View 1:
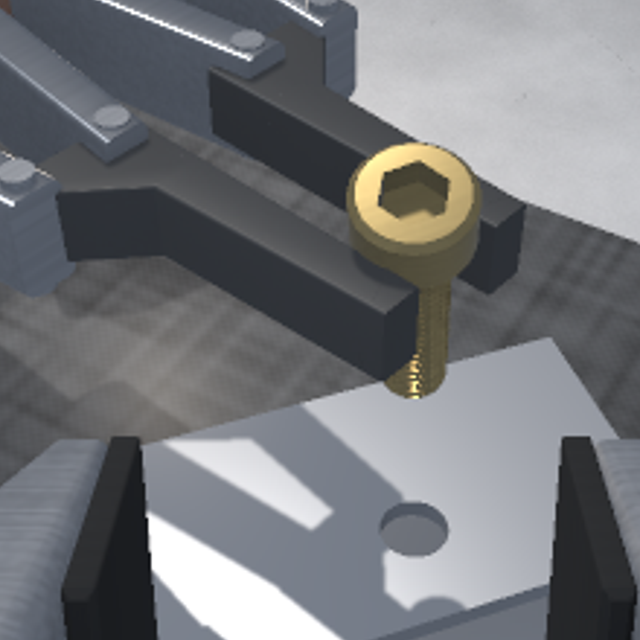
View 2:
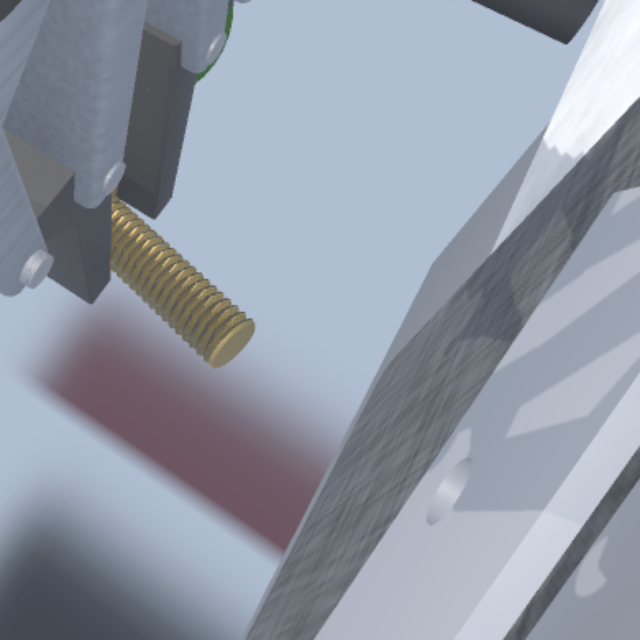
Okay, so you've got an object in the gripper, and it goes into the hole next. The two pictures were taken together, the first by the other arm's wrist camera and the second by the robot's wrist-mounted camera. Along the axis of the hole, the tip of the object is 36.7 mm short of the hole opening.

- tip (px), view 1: (412, 369)
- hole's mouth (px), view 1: (414, 529)
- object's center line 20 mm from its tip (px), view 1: (413, 302)
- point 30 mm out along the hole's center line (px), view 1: (422, 405)
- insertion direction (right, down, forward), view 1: [-0.01, 0.70, 0.71]
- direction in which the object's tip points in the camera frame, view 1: [0.03, 0.46, 0.89]
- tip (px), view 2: (234, 346)
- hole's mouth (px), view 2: (448, 491)
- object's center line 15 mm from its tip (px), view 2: (168, 284)
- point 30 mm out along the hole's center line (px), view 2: (268, 376)
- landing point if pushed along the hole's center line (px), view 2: (455, 486)
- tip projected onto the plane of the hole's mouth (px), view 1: (403, 524)
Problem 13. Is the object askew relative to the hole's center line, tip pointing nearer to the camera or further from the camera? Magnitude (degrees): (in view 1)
18 degrees further
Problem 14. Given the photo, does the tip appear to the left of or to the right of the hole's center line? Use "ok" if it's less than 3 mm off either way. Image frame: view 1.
ok
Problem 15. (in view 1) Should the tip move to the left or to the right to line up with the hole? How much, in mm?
2 mm right
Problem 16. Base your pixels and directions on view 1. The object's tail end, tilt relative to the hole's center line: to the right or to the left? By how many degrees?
1 degree left
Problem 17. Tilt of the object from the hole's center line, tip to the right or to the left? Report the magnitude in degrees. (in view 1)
1 degree right
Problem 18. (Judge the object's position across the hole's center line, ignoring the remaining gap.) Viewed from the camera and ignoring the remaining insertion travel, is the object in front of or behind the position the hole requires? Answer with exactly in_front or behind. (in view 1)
behind
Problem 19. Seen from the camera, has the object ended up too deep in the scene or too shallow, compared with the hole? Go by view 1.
Too deep
